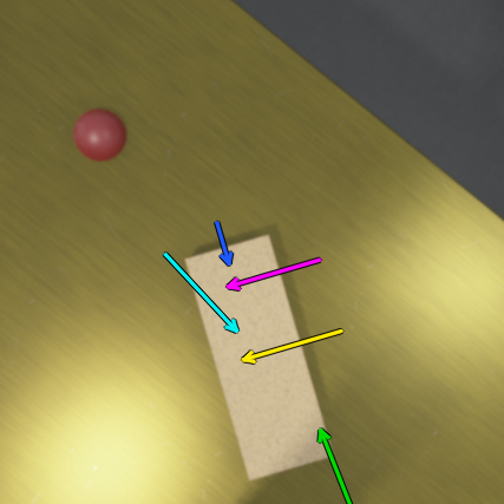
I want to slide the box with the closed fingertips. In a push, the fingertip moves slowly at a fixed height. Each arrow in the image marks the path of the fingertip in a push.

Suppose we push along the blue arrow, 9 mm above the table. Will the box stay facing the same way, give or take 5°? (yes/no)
yes
